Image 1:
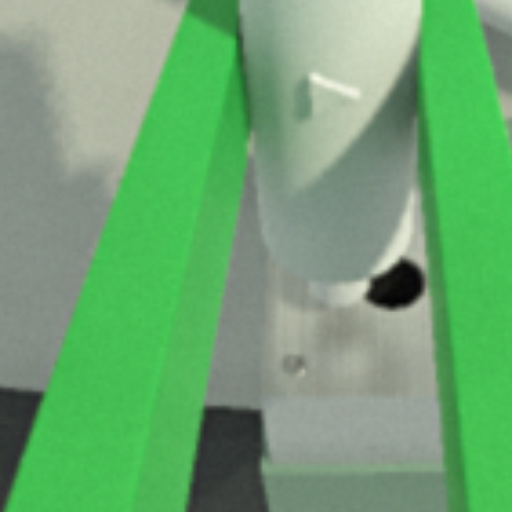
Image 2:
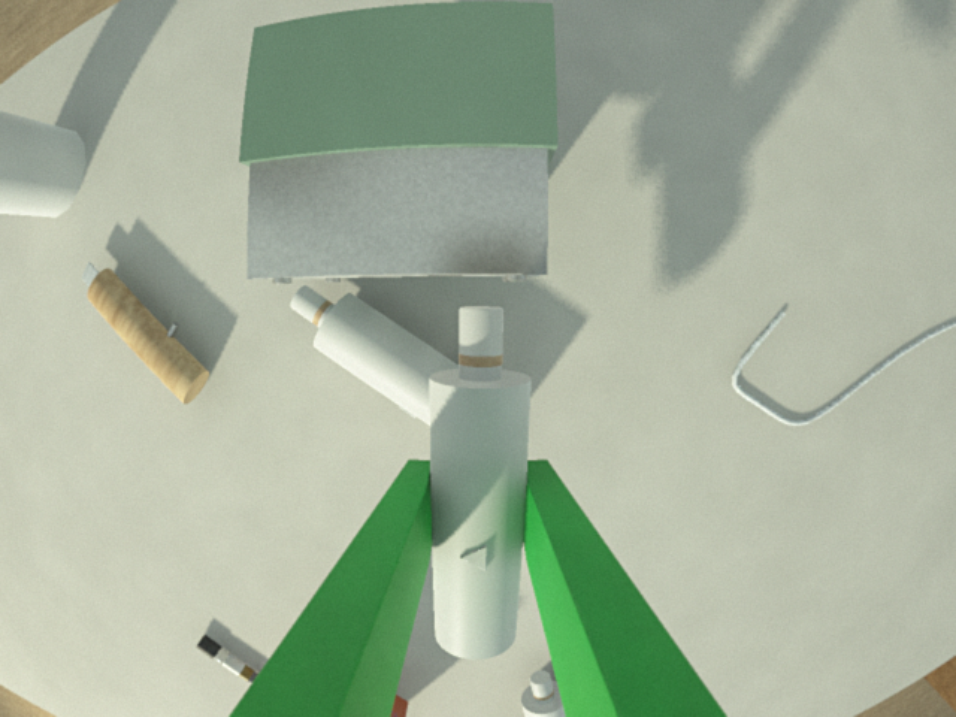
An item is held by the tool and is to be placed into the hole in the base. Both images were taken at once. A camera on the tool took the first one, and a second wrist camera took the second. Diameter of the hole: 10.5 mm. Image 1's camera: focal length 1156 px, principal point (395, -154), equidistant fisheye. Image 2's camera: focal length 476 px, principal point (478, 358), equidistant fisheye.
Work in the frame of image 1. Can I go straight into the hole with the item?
Not yet. Move the item 0.9 cm right and 0.5 cm farther from the camera. Then slide it straight in.
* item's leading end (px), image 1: (338, 283)
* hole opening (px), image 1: (392, 282)
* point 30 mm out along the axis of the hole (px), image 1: (393, 166)
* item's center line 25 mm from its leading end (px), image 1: (335, 183)
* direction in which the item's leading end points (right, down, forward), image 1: [-0.02, 0.84, 0.54]
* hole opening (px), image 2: (444, 275)
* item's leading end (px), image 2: (481, 307)
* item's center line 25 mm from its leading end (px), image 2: (479, 417)
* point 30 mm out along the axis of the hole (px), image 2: (444, 402)
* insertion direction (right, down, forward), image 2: [0.01, -0.99, -0.16]
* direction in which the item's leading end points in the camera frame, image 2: [0.02, -0.99, -0.16]
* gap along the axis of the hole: 0.7 cm
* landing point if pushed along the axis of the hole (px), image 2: (481, 275)
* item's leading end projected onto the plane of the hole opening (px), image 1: (339, 307)
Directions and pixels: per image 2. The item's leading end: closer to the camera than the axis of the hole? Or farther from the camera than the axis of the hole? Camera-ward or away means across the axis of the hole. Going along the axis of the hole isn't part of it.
closer
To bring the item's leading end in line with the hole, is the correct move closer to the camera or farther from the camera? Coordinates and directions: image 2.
farther
